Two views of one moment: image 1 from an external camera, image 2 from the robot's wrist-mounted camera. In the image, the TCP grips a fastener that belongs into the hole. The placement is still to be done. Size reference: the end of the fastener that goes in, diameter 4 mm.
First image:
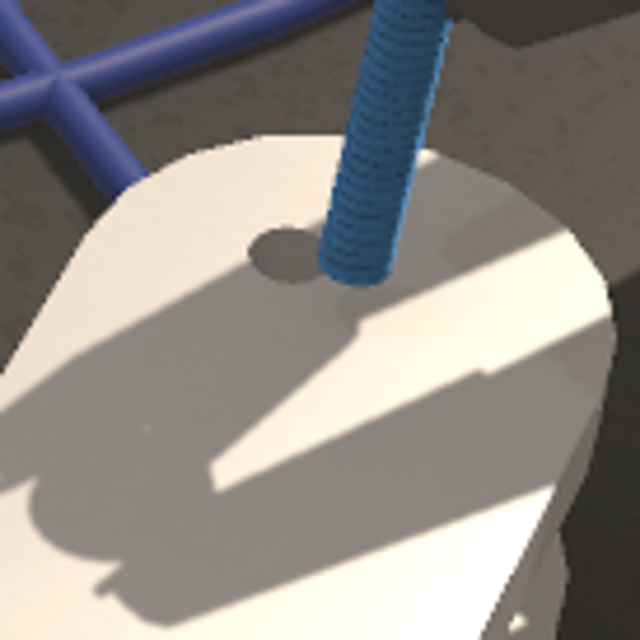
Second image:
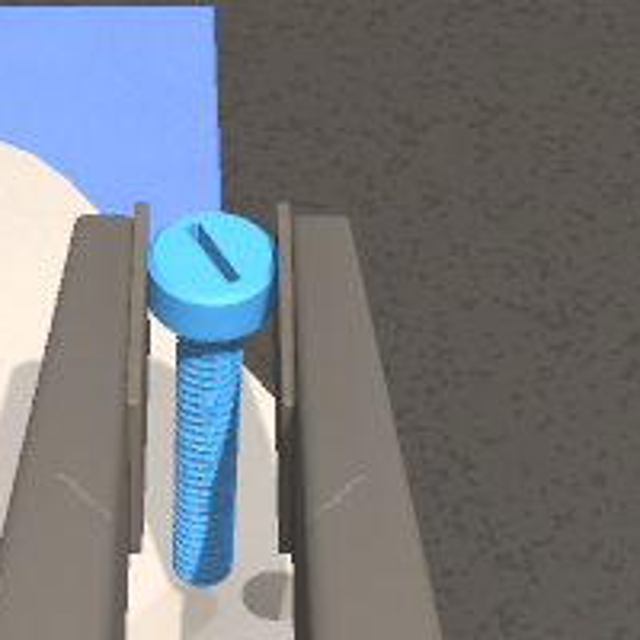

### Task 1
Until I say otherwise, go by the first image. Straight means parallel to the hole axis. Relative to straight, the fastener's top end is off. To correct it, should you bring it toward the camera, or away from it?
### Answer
toward
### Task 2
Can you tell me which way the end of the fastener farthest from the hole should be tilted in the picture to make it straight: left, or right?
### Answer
Left
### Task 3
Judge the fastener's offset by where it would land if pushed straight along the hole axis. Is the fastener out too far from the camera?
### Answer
No
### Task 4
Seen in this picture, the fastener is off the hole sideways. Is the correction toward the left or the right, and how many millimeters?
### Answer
Toward the left, 3.3 mm
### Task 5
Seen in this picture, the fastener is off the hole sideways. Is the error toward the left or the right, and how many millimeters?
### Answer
Toward the right, 3.3 mm
